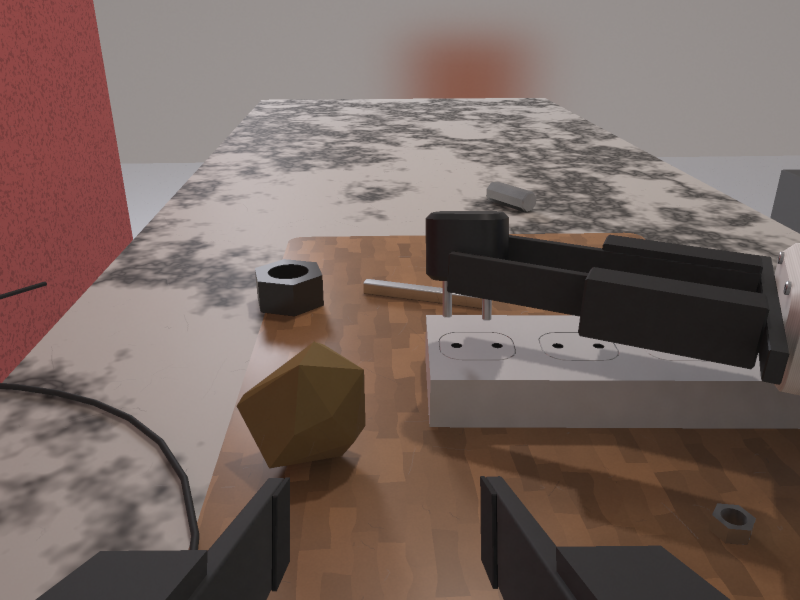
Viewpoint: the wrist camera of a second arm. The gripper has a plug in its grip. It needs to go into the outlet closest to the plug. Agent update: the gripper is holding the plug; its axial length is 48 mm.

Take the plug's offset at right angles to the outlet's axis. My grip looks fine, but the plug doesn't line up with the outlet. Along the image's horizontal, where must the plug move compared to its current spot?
To the right of it.
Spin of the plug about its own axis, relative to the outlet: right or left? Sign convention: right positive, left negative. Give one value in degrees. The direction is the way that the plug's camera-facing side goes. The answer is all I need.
-23
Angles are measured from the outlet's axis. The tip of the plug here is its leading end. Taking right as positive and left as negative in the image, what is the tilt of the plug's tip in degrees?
3°
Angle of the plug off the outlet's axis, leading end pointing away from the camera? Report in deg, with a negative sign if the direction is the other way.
-13
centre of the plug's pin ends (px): (466, 318)
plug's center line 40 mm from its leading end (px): (467, 231)
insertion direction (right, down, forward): [0.00, 0.91, 0.41]
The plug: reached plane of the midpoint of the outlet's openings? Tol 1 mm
no
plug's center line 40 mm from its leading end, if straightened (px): (470, 235)
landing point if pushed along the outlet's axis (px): (465, 345)
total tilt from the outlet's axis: 13°
